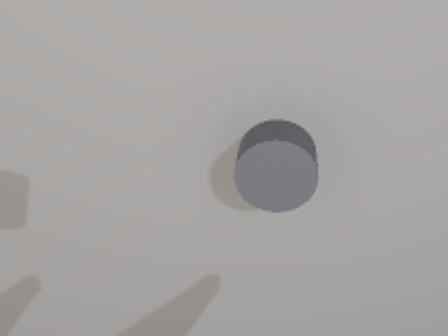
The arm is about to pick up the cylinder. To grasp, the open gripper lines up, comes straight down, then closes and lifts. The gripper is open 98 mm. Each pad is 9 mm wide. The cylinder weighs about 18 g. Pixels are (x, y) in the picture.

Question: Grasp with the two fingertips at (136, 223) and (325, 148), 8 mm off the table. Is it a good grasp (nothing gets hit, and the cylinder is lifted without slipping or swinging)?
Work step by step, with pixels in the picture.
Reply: Way in: clear.
The fingers overlap it by 12 mm from their tips.
Width at the pads: 35 mm
Once gripped, the pads press on it head-on.
Weight: about 18 g
Center of mass: (276, 166), 1 mm horizontally from the middle of where it's gripped
The pads can hold that.
Answer: Yes
